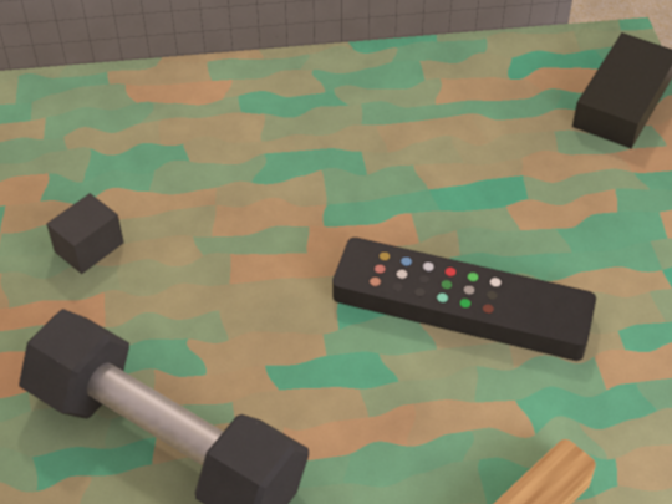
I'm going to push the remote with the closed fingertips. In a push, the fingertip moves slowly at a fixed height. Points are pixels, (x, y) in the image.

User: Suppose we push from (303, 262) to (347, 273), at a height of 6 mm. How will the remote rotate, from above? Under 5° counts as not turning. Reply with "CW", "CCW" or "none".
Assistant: none
